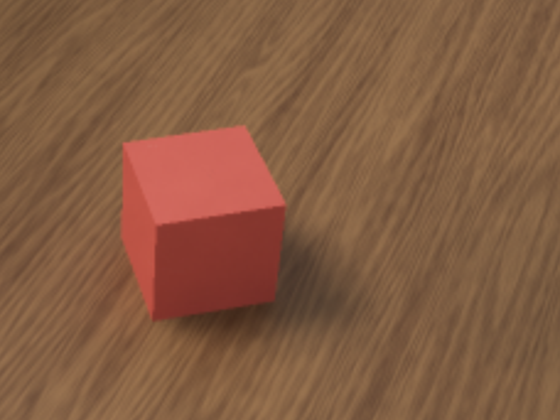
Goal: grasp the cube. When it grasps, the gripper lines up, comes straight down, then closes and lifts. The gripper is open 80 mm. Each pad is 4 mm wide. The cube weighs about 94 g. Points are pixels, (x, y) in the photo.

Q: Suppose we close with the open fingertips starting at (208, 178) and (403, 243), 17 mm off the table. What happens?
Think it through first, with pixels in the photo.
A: Way in: clear.
The fingers overlap it by 30 mm from their tips.
They only catch its edge, so the first finger pushes it aside.
Answer: A finger catches its edge, and pushes it aside.
